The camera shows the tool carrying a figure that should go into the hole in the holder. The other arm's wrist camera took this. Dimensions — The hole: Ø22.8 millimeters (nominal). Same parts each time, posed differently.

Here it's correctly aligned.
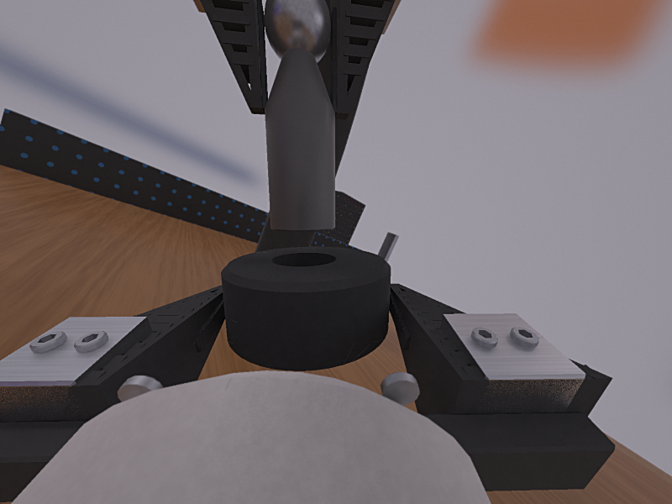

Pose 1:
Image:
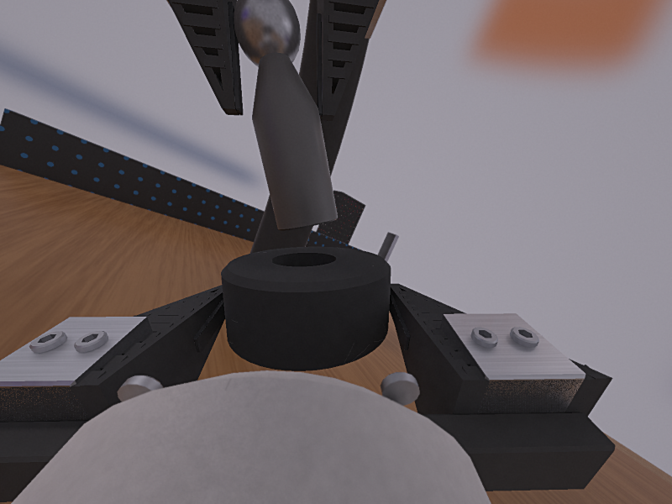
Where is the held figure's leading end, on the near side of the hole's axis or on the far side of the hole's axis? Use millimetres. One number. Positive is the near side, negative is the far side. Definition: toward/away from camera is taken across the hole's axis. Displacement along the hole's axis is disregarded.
-4.0
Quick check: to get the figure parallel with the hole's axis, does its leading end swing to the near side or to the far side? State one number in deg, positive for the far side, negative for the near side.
-1
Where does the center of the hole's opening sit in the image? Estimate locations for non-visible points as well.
(304, 258)
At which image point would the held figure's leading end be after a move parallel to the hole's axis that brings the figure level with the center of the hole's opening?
(309, 256)
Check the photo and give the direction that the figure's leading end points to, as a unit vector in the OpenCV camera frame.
[0.18, 0.96, 0.22]

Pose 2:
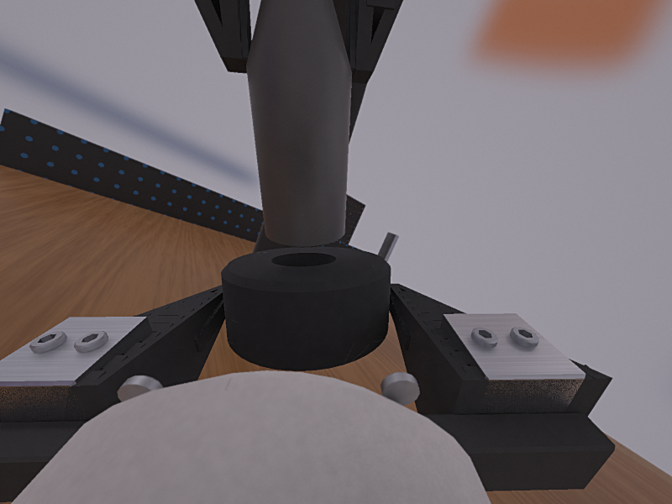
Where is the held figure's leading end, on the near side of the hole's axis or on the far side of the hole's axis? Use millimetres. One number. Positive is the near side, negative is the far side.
+15.8
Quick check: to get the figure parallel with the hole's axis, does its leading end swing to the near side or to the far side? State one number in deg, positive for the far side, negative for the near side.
-15
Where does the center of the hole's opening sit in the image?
(304, 258)
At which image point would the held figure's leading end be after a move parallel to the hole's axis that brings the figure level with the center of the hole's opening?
(306, 270)
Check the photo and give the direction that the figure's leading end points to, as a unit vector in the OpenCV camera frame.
[-0.03, 0.90, 0.44]

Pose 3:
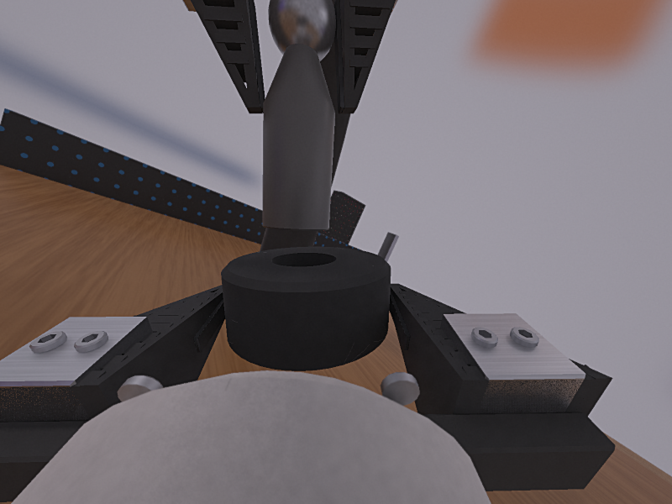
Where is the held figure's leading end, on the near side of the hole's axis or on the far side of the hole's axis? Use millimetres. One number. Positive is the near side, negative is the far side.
+2.1
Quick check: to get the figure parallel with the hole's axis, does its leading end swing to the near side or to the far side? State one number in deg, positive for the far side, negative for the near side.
+1
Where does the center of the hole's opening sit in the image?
(304, 258)
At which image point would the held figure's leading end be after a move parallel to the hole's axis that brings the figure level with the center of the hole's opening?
(297, 260)
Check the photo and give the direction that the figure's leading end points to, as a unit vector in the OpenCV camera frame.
[-0.06, 0.99, 0.16]

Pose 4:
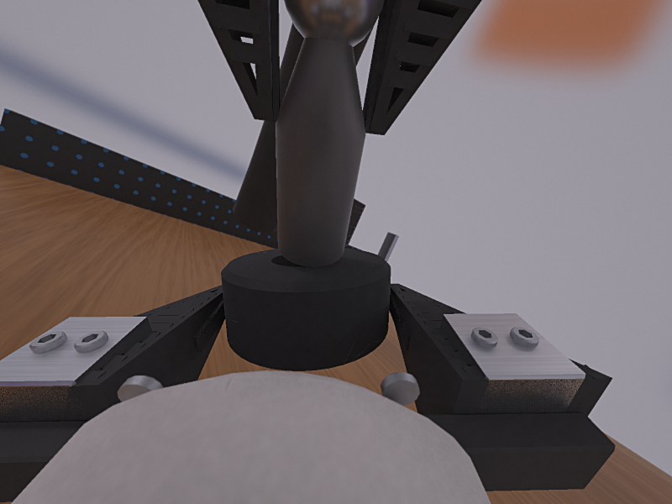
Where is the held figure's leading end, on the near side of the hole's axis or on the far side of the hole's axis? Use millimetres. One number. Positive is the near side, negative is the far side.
+3.9
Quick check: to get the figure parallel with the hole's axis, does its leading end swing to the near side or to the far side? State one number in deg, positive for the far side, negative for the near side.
-27
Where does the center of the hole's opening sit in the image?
(304, 258)
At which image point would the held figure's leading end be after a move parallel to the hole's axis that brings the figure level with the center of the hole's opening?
(311, 261)
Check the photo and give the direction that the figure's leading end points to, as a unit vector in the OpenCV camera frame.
[-0.13, 0.79, 0.59]

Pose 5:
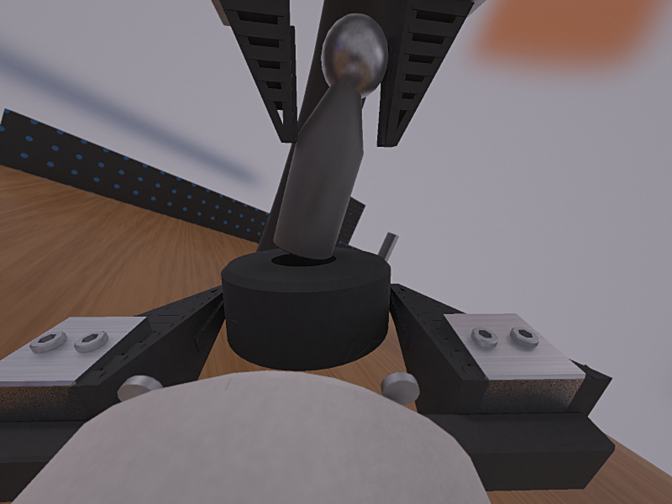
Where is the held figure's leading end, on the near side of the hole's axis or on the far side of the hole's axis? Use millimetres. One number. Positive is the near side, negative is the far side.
-3.3
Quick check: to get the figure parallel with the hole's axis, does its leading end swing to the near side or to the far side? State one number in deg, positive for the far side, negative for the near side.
-8
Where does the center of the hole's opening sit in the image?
(304, 258)
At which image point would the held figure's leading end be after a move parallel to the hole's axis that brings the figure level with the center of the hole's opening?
(303, 256)
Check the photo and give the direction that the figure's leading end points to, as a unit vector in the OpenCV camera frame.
[-0.29, 0.92, 0.27]

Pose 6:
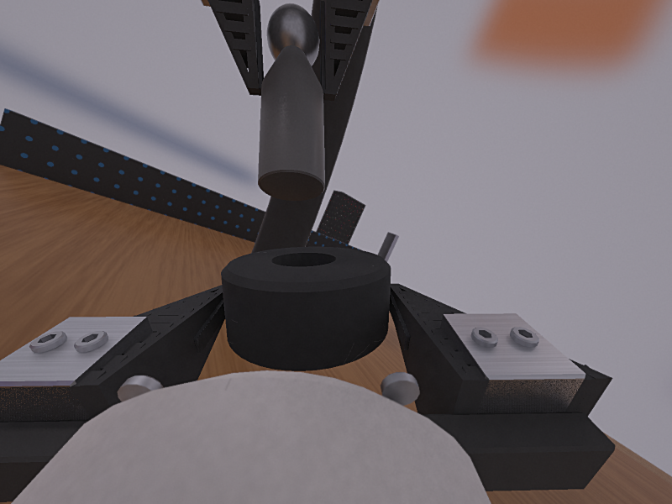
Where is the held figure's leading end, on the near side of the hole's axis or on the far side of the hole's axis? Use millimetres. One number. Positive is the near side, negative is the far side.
+0.1
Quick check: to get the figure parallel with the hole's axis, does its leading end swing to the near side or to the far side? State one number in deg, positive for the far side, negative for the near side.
+21
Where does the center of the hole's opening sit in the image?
(304, 258)
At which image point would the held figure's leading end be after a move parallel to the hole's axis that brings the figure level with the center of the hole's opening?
(294, 259)
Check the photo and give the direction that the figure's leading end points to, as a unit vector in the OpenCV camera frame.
[0.03, 0.98, -0.18]

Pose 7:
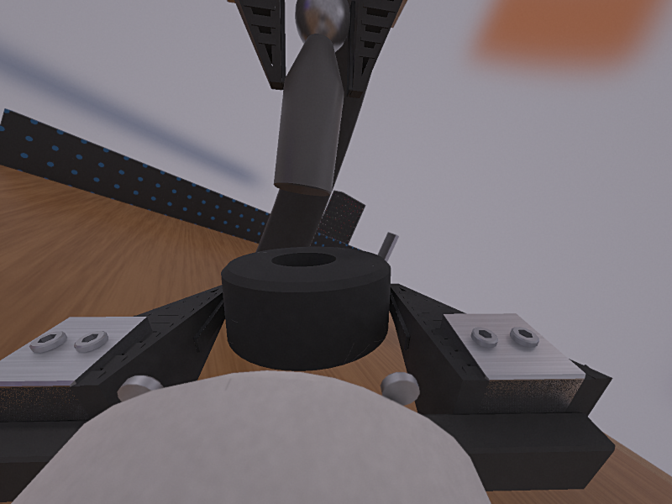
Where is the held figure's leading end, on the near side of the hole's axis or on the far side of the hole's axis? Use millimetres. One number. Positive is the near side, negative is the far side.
-10.9
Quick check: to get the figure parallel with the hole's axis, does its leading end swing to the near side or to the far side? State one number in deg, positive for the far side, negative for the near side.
+4
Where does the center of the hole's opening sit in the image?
(304, 258)
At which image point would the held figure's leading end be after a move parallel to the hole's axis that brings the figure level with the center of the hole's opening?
(304, 252)
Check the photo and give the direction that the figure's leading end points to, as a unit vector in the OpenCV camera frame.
[-0.13, 0.99, 0.10]
